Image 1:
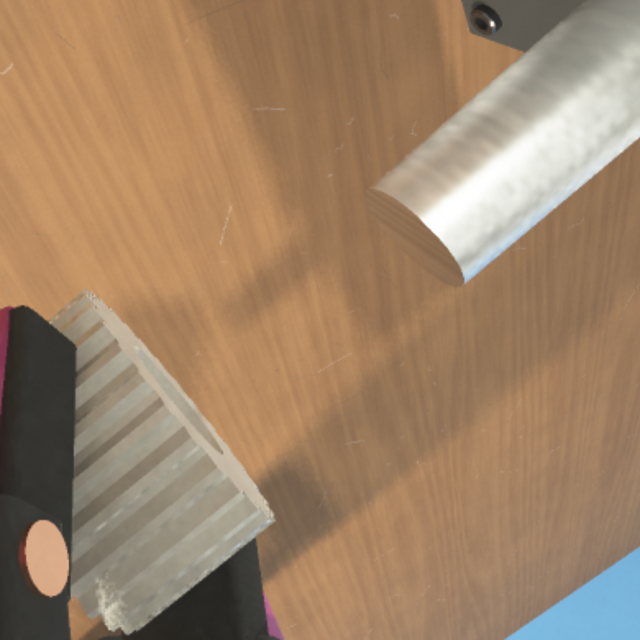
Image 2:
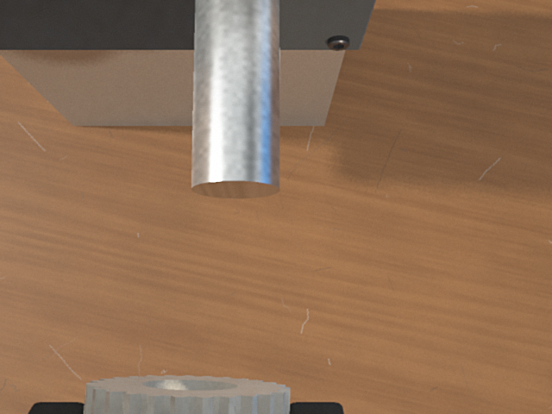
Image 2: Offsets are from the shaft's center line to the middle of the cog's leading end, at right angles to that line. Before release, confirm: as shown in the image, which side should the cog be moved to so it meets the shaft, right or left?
Right
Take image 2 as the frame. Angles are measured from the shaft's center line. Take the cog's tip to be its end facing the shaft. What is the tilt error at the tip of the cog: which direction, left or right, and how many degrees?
Right, 2°
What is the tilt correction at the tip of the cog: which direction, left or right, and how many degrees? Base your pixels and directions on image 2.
Left, 2°
